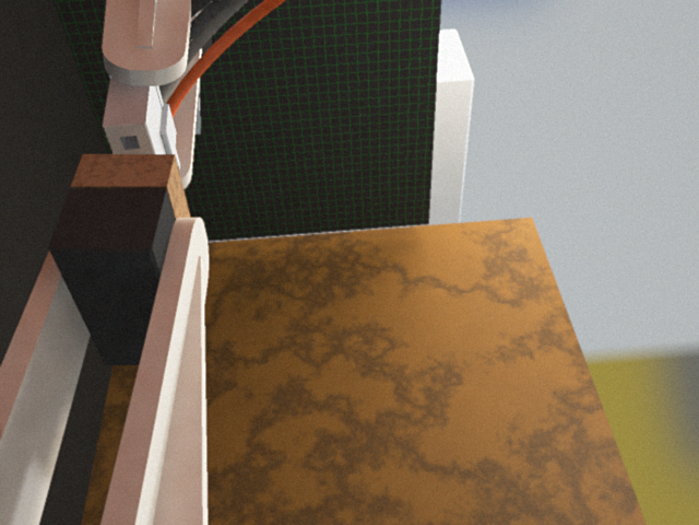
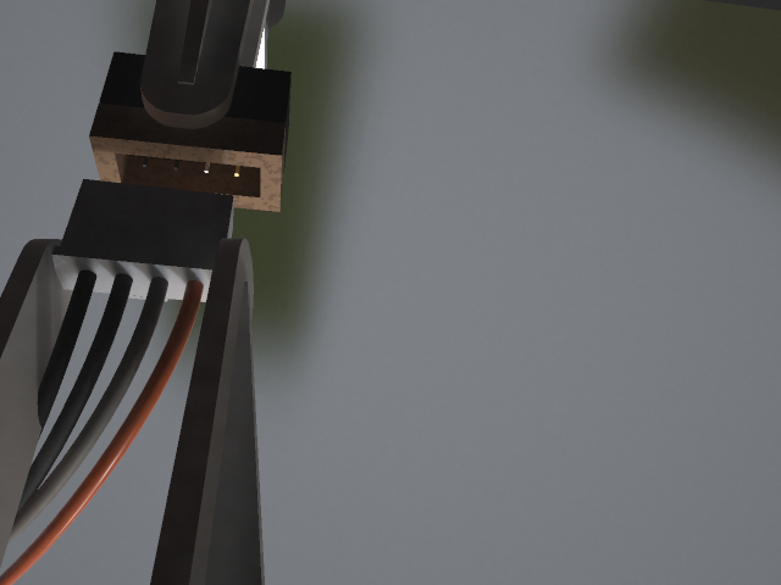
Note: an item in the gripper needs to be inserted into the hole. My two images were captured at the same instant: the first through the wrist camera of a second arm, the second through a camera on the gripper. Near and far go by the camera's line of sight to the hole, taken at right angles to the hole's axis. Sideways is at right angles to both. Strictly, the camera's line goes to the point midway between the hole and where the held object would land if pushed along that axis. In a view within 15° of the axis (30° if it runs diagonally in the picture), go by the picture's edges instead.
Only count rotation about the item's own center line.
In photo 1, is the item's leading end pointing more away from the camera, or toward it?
toward
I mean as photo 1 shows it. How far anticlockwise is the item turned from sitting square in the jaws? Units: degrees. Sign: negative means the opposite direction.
9
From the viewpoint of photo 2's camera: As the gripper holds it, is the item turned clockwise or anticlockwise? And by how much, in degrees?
9° clockwise
